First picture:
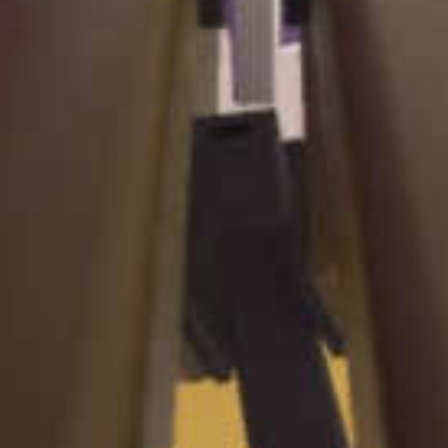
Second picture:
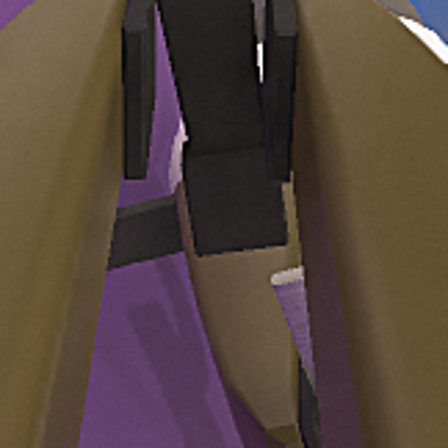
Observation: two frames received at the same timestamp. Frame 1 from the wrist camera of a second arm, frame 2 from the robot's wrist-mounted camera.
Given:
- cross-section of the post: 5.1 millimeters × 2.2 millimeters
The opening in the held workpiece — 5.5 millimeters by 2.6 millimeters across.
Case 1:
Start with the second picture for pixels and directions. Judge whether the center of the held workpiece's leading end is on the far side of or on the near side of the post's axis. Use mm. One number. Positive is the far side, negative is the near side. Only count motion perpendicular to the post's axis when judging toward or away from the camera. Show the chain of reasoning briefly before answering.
Leading end at [242, 237], post at [290, 275]
Gap along the axis ≈ 11.7 mm
Pushed straight on, it lands at [269, 307]
Its miss has a component of 22.4 px to the near side
Scale that way ≈ 5.47 px/mm
Offset = 22.4 / 5.47 = 4.1 mm
Answer: -4.1
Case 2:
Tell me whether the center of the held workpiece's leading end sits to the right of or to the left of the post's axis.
left
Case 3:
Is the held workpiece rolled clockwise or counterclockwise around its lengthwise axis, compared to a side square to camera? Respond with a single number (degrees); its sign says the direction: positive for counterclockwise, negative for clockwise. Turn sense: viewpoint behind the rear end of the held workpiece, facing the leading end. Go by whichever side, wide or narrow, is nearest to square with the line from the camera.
-3
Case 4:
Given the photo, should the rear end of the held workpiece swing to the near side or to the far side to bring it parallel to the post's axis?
near side
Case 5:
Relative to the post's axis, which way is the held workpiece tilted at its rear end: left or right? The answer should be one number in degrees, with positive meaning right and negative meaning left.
11
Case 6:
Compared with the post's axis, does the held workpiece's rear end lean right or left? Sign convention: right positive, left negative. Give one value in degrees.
11
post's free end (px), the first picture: [256, 98]
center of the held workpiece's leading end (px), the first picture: [230, 131]
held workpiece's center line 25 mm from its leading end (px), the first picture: [264, 292]
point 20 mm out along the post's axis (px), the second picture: [245, 152]
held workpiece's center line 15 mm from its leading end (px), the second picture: [223, 118]
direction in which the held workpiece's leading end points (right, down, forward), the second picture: [0.15, 0.96, 0.24]
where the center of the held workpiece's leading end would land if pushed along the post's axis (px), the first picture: [227, 65]
